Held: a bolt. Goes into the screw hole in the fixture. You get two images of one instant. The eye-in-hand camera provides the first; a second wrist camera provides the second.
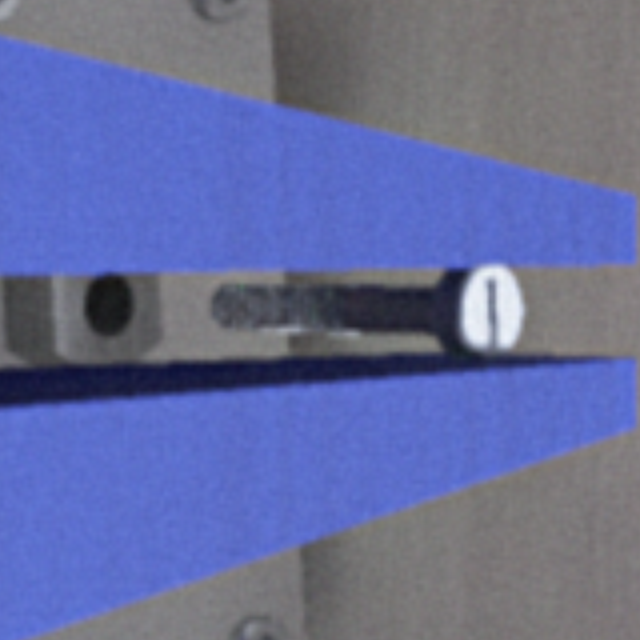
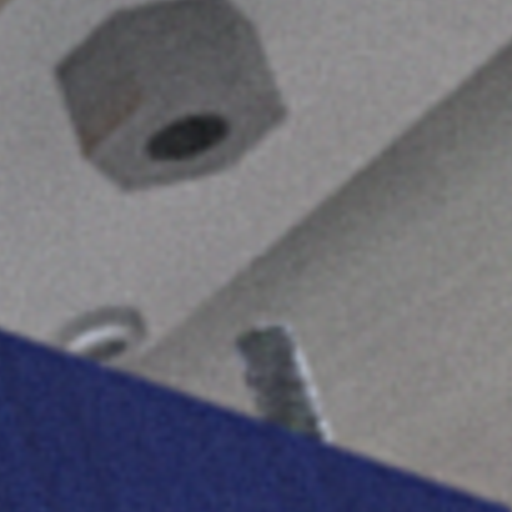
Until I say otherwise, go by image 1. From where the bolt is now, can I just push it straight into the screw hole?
Yes. It's lined up and straight, so guide it straight in.
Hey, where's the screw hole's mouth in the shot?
(108, 304)
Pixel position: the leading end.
(226, 306)
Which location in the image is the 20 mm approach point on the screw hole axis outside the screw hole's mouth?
(328, 309)
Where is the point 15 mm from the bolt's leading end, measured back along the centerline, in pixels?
(402, 309)
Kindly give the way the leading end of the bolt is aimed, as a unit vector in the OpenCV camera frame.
[-0.77, 0.00, 0.64]
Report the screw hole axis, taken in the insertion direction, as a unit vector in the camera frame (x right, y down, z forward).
[-0.77, 0.00, 0.64]
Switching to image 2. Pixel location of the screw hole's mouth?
(187, 137)
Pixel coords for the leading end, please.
(261, 335)
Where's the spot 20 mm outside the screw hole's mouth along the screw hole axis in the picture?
(319, 502)
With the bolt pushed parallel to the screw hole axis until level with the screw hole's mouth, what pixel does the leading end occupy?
(189, 137)
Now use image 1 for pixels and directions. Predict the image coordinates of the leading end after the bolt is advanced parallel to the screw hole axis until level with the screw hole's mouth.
(109, 303)
